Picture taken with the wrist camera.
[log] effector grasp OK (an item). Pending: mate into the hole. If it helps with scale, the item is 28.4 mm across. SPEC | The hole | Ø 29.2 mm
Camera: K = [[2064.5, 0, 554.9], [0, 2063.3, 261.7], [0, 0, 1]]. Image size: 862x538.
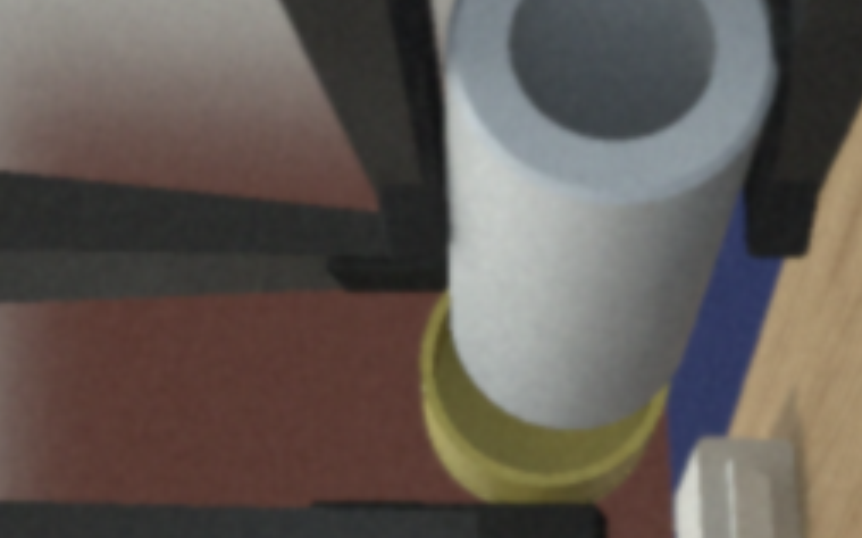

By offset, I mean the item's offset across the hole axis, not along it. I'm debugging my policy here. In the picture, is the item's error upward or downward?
Upward
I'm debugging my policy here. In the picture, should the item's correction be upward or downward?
Downward
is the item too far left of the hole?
no
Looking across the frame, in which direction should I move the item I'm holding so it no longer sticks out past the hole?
To the left.
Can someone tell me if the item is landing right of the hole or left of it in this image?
It's landing right of it.
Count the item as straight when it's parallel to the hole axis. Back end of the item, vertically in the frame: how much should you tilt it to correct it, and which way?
3°, down
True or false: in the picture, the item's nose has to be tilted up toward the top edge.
True
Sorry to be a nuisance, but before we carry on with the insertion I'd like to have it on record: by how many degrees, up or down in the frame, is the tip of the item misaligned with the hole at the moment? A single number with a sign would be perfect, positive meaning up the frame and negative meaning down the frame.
-3°
